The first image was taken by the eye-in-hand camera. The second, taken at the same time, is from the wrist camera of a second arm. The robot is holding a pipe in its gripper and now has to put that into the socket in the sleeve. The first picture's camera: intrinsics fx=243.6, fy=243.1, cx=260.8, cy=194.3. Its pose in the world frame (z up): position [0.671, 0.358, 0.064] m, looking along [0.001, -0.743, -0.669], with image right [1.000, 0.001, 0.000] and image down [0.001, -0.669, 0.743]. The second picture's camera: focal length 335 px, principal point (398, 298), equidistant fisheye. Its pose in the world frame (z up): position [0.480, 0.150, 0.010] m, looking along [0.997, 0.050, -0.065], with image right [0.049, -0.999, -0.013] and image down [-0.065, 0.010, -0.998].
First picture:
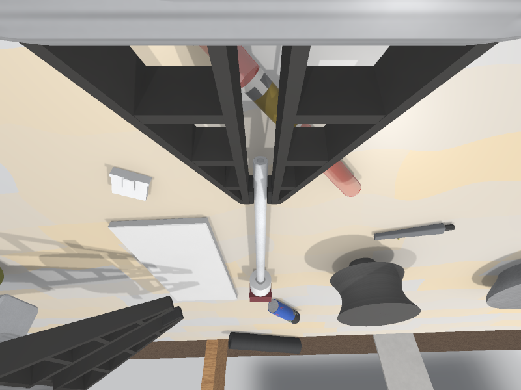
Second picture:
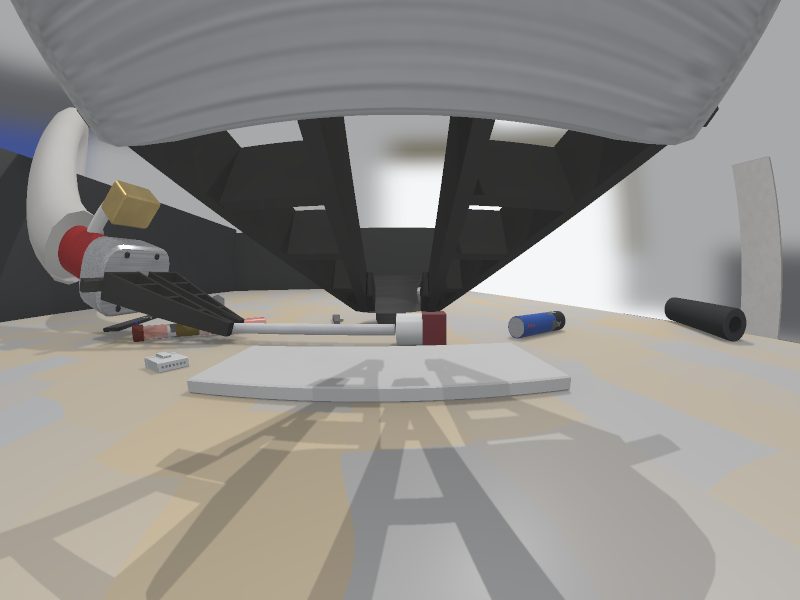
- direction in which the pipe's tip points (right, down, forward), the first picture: [0.00, 0.67, 0.74]
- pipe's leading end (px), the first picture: (260, 278)
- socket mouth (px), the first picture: (260, 279)
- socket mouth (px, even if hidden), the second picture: (396, 329)
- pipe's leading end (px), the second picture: (395, 329)
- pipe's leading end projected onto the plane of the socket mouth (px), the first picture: (260, 279)
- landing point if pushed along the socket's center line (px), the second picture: (396, 329)
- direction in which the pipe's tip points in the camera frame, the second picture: [1.00, -0.01, -0.05]
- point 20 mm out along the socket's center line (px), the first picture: (260, 268)
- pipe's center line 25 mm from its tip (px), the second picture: (352, 329)
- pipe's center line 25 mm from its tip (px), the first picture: (260, 264)
